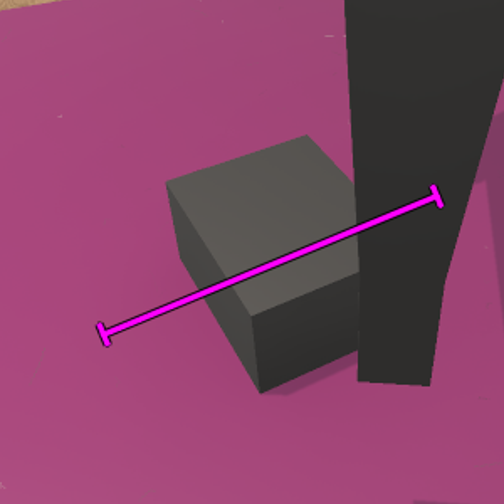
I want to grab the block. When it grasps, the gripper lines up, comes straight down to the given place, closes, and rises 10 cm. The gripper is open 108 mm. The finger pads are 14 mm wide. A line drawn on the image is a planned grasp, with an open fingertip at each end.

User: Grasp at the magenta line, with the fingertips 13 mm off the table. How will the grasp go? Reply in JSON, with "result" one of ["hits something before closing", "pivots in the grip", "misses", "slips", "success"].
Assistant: {"result": "success"}
